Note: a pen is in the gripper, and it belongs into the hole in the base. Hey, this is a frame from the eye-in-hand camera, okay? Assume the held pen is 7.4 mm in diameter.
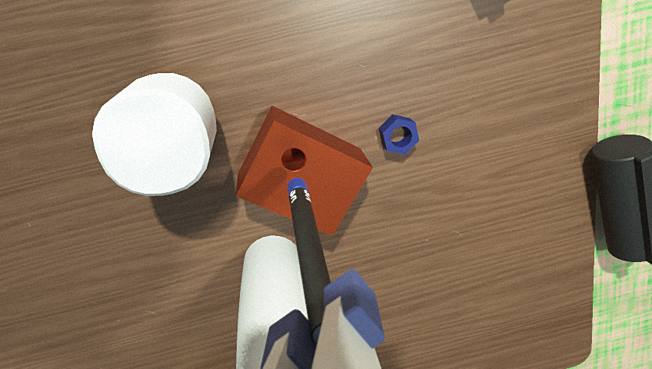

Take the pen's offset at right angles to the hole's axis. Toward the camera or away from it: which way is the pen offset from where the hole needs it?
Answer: Away

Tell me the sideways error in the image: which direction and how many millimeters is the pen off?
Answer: Left, 1.0 mm

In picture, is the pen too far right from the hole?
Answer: No

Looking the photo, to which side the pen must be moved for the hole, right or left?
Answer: Right

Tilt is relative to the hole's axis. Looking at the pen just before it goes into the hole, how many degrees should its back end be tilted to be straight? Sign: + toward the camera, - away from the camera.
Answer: +2°
